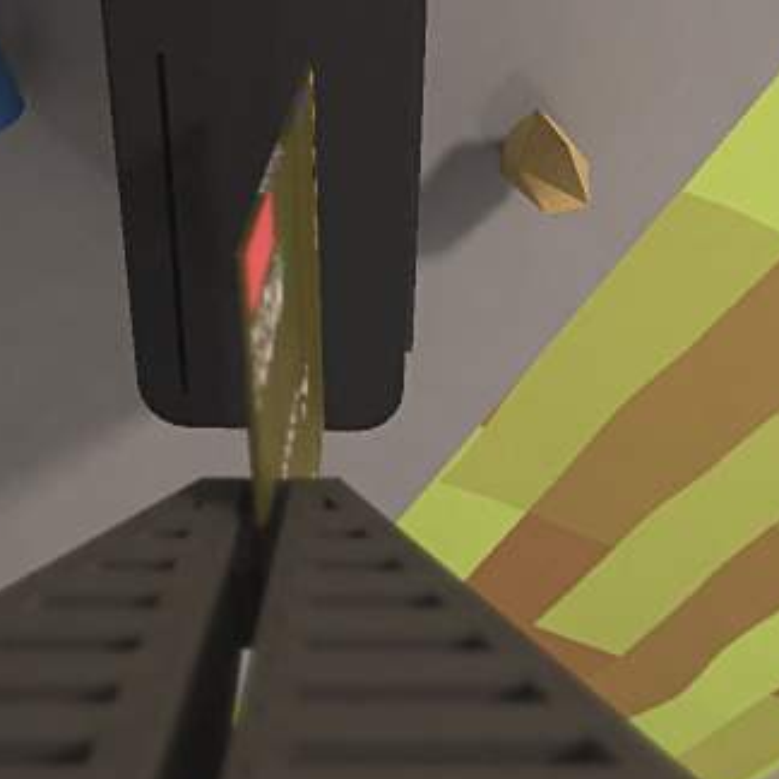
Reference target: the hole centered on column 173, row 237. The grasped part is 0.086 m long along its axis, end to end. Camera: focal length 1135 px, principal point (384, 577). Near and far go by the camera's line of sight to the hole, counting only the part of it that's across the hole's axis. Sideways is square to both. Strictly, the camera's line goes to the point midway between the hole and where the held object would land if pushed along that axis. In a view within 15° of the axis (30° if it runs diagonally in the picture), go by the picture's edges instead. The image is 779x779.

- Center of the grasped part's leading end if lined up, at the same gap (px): (157, 267)
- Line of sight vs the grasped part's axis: 17°
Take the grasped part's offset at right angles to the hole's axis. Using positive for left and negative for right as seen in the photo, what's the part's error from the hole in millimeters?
-21.6 mm
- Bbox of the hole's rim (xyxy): [156, 61, 188, 388]
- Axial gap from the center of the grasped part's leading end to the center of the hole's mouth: 15.6 mm
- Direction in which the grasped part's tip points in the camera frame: [0.00, -0.54, 0.84]
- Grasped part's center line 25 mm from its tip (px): (306, 320)
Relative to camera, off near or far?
Near
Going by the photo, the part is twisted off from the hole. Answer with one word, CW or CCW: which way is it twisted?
CCW
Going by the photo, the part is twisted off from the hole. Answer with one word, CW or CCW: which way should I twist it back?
CW
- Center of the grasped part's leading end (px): (316, 261)
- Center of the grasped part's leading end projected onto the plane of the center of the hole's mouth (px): (321, 232)
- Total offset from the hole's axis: 23.8 mm
